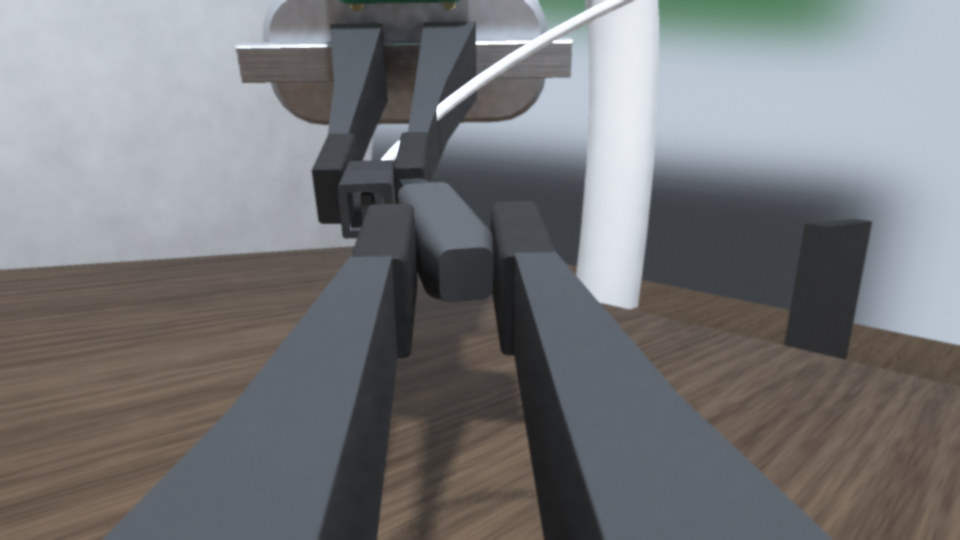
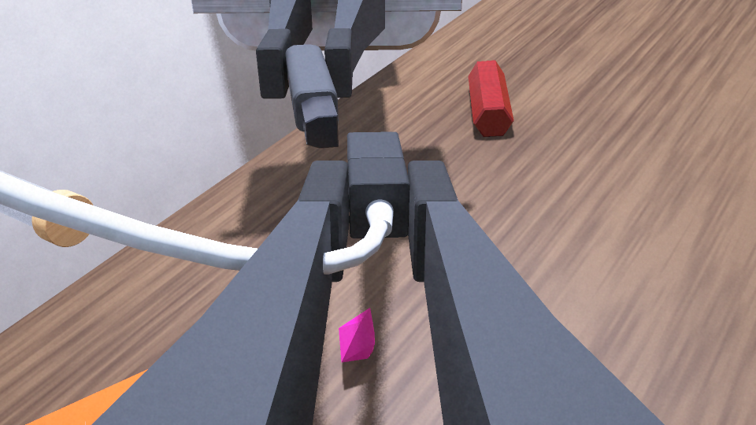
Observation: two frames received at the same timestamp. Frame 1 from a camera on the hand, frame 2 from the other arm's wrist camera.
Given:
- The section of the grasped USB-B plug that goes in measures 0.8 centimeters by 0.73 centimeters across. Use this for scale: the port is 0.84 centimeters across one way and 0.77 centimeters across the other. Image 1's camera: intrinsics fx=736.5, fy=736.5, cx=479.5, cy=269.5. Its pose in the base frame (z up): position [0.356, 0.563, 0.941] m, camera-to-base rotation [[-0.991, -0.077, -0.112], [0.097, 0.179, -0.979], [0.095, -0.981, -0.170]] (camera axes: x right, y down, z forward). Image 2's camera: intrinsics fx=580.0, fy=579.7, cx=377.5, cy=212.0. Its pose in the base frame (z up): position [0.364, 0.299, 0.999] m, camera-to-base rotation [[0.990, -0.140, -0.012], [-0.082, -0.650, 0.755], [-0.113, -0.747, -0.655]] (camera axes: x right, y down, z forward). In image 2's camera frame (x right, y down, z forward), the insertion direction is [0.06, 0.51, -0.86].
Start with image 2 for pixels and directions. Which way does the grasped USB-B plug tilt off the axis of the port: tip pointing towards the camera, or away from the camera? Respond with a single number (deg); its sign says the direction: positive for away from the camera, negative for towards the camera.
2.7
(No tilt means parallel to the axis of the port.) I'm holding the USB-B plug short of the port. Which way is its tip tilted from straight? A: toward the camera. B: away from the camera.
B
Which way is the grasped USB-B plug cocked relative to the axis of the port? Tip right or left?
right
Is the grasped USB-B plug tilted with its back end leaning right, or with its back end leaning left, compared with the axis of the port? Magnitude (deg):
7.4° left
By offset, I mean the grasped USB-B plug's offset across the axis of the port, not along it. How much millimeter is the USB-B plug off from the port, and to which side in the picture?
11.1 mm to the left
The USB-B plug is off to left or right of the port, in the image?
Left
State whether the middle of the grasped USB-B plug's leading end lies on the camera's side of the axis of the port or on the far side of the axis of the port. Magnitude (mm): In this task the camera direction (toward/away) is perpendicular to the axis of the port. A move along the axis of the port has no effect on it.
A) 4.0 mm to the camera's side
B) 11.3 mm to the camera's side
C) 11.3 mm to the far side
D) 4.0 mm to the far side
A
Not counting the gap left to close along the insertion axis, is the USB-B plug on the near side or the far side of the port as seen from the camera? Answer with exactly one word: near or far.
near
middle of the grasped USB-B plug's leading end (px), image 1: (417, 197)
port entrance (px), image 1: (366, 211)
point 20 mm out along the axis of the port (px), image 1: (359, 240)
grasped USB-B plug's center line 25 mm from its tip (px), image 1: (436, 226)
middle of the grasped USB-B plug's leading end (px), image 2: (322, 132)
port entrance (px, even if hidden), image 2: (372, 157)
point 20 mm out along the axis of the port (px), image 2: (368, 123)
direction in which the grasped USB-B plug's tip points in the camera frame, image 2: [0.19, 0.54, -0.82]
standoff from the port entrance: 5.1 mm
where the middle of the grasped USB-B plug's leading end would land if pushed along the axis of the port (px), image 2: (321, 142)
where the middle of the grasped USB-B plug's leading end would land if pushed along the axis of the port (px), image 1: (417, 191)
